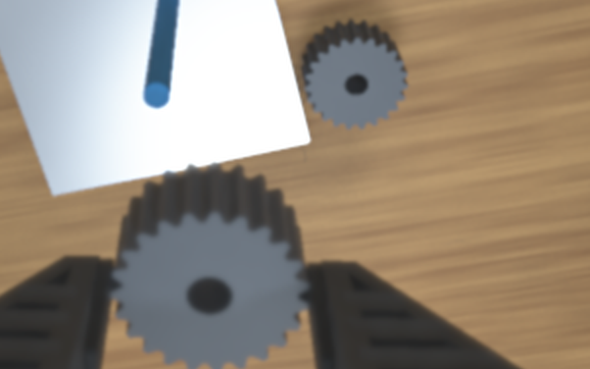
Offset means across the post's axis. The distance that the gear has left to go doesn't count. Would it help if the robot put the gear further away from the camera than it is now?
Yes
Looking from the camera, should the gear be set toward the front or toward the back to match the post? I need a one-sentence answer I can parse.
It should be set toward the back.
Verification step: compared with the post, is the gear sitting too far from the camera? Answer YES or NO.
NO
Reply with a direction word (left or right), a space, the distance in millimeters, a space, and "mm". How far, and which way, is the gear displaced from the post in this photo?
right 10 mm
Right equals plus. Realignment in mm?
-10 mm
